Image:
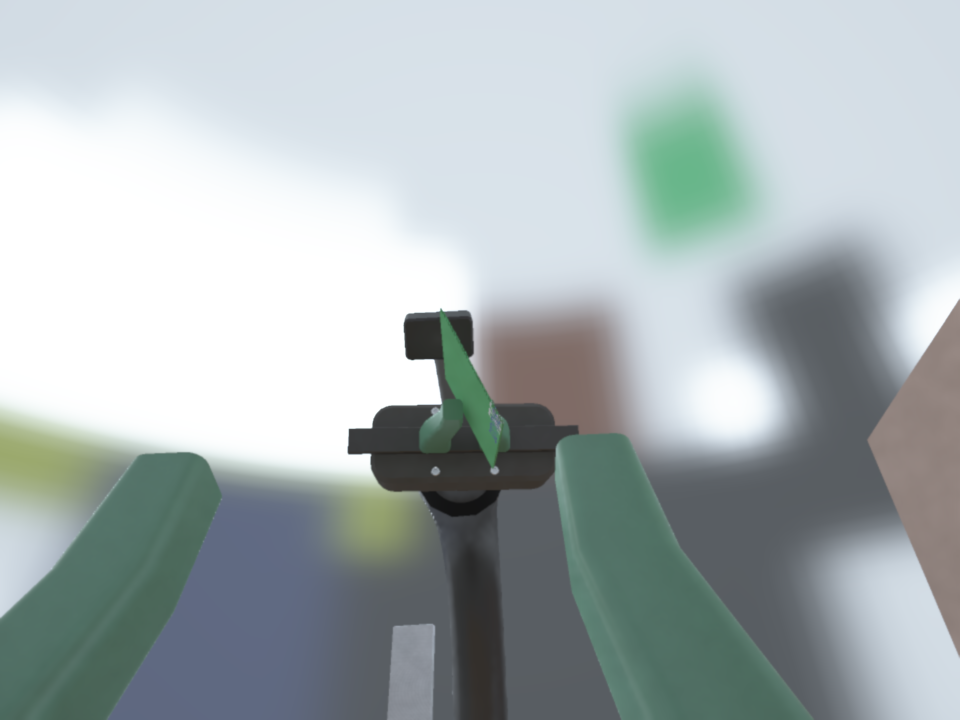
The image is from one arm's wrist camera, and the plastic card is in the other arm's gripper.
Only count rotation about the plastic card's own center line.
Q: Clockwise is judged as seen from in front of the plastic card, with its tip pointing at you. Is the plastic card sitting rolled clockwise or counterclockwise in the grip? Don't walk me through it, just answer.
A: counterclockwise
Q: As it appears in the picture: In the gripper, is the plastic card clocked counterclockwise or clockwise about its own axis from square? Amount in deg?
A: 26° counterclockwise
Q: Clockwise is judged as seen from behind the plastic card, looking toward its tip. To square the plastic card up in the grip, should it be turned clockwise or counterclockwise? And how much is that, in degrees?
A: 26° counterclockwise
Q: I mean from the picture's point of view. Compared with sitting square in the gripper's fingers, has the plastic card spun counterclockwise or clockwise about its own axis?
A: counterclockwise
